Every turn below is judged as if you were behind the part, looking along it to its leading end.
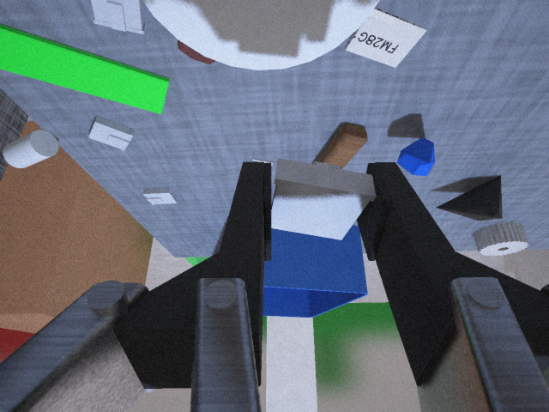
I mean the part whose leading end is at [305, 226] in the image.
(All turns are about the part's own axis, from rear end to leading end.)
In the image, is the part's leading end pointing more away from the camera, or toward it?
Away
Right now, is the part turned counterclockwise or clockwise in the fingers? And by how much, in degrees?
Clockwise, 8°
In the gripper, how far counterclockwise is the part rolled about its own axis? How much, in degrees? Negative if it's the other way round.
-8
